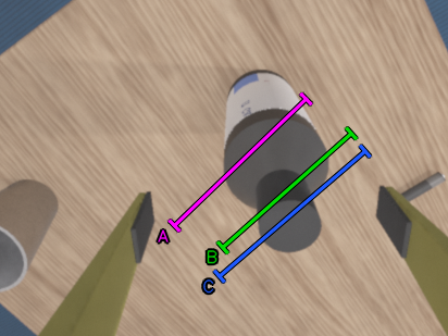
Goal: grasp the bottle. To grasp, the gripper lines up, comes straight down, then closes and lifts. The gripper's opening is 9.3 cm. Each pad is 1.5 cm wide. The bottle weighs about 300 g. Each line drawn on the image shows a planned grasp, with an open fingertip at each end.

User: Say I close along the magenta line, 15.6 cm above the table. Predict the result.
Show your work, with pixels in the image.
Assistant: Open fingertips: (174, 225) and (306, 99)
Way in: clear.
Between the pads: nothing. They close 0.9 cm to the side of it.
Answer: The fingers miss it, and close on air.
